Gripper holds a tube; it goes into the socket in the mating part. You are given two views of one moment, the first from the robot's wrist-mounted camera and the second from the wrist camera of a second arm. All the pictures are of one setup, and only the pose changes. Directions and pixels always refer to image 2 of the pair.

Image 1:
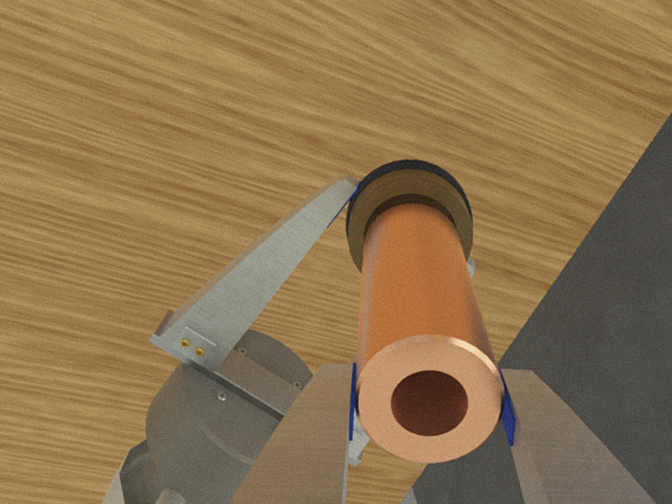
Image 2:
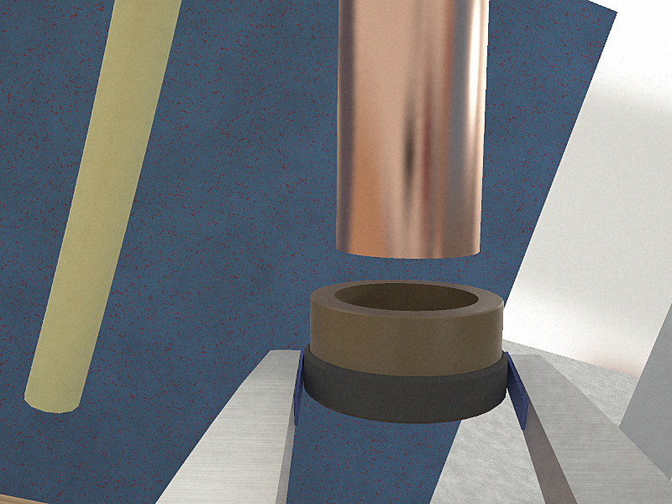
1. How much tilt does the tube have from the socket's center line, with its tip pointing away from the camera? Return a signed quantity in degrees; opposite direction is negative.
0
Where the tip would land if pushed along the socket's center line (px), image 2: x=405, y=295
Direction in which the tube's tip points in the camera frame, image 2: [-0.01, 0.99, 0.13]

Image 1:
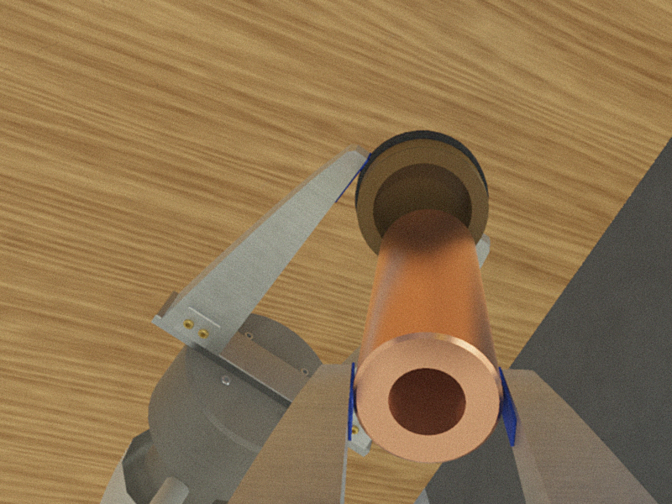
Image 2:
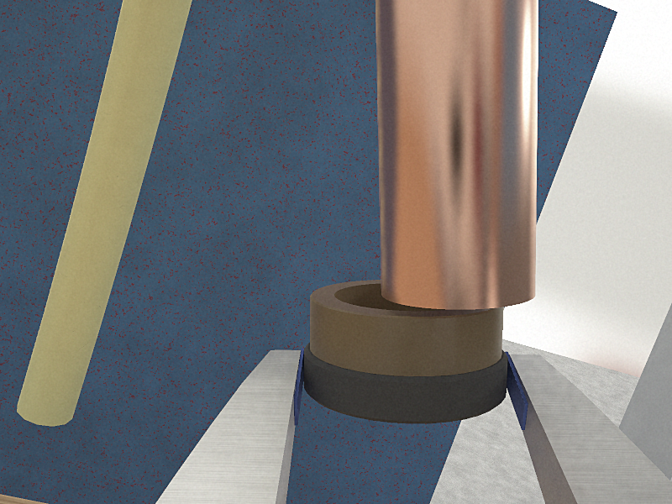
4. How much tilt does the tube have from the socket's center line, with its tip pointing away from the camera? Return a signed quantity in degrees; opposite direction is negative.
+1
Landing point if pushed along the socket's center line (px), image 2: x=456, y=305
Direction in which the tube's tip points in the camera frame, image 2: [0.03, 0.99, 0.14]

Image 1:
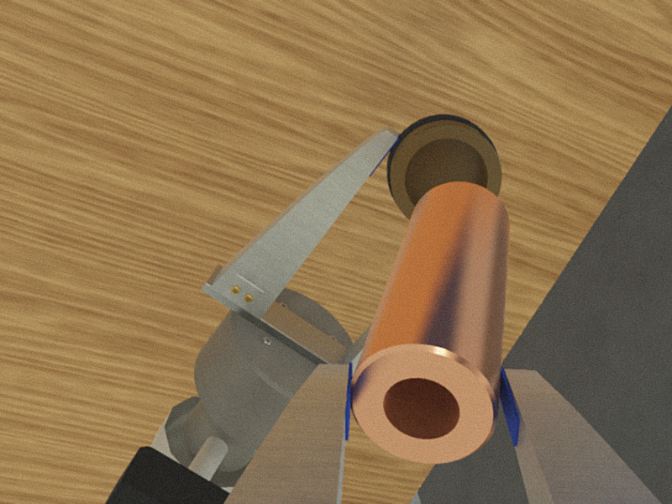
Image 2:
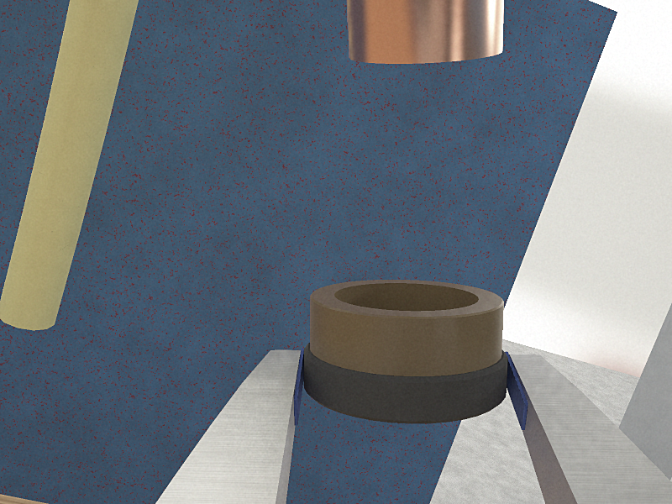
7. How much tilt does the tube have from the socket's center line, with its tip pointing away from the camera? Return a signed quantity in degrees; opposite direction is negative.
+14
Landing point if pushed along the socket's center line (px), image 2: x=418, y=299
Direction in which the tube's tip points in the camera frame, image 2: [0.06, 0.93, 0.37]
